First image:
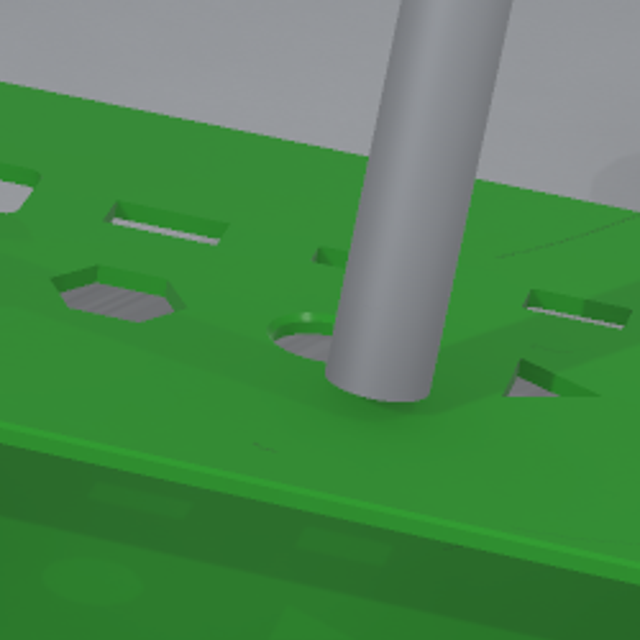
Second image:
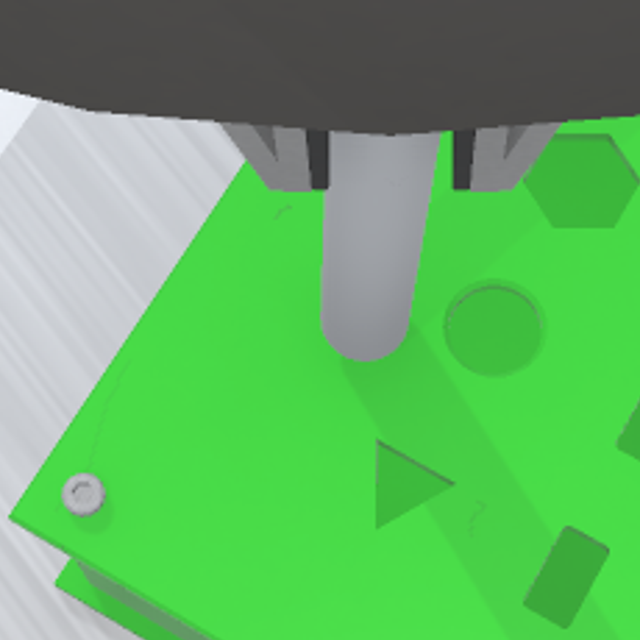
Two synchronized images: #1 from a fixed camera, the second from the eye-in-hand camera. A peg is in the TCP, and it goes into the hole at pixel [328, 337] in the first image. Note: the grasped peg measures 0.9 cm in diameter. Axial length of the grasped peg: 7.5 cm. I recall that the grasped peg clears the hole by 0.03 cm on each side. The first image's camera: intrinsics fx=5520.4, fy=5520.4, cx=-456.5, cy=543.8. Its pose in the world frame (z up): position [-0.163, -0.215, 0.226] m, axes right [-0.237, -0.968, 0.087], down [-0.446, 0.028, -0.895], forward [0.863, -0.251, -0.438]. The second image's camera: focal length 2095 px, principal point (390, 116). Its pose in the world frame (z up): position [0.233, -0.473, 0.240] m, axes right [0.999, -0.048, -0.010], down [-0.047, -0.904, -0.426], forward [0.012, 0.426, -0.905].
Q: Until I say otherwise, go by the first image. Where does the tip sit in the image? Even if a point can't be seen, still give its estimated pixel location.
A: (377, 382)
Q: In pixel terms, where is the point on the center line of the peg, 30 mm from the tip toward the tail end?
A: (447, 46)
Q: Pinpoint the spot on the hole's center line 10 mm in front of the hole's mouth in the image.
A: (345, 232)
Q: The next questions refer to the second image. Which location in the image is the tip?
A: (364, 318)
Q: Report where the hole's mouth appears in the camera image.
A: (495, 327)
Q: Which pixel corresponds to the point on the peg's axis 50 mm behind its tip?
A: (382, 141)
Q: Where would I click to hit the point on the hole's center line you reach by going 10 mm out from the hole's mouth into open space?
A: (498, 293)
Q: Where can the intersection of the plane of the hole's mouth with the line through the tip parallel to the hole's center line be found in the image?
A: (365, 324)
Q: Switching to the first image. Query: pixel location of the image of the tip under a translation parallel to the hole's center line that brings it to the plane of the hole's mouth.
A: (373, 402)
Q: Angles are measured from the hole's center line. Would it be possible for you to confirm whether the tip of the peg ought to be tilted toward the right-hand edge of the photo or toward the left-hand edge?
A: It ought to be tilted toward the right-hand edge.
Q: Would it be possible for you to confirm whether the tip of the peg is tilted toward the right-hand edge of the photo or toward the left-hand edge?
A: It is tilted toward the left-hand edge.
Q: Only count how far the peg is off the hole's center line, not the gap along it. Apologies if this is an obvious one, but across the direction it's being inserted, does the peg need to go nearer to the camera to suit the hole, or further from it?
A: further
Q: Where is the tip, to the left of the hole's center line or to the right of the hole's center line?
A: right
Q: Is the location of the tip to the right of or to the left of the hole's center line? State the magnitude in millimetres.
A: right, 5 mm
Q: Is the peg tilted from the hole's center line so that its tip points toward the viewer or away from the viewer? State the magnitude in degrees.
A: toward, 3.9°
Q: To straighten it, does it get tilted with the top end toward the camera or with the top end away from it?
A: Top toward
